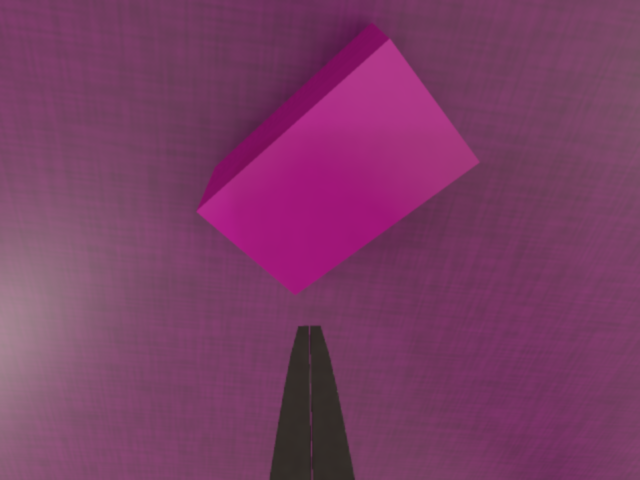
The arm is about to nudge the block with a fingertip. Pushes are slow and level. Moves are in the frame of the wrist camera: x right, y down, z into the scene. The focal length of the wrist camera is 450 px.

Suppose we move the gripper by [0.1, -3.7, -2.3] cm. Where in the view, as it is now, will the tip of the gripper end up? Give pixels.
[312, 209]

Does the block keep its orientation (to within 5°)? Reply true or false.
false

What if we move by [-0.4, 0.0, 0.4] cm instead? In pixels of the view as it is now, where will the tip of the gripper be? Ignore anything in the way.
[298, 337]

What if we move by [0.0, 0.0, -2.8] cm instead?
[306, 366]

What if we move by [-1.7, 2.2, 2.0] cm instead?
[261, 391]

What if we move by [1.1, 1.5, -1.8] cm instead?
[351, 415]

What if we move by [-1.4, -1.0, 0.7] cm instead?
[266, 302]
